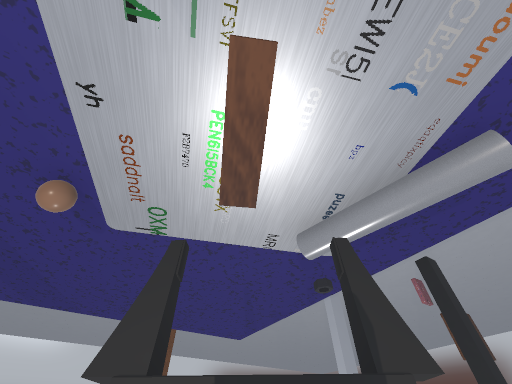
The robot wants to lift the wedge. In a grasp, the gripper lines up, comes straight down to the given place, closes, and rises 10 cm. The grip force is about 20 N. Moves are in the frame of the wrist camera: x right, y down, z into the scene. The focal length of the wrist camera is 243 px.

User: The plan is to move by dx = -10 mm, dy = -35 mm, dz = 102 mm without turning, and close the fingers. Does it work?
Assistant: No
